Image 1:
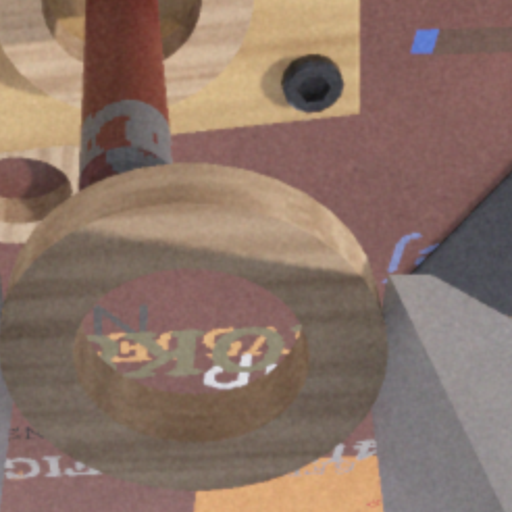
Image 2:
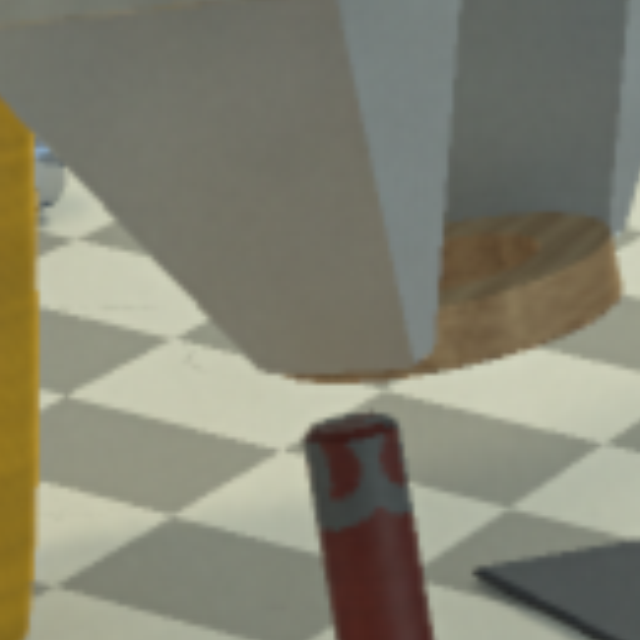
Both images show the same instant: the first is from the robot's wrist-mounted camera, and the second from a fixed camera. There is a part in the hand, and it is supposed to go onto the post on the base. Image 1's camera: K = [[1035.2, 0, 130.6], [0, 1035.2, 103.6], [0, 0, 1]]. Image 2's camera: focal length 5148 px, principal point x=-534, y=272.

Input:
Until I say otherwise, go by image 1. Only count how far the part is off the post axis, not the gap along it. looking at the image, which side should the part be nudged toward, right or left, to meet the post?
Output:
left

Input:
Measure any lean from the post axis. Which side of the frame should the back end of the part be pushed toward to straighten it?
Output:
Right

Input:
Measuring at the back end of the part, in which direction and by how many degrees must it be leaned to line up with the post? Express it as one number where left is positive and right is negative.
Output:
-4°

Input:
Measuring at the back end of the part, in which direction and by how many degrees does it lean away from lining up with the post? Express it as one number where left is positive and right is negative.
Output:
+4°

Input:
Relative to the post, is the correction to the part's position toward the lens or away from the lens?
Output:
Toward the lens

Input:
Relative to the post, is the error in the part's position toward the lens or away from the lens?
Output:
Away from the lens

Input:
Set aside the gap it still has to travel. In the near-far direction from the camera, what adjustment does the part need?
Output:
Move it nearer the camera.
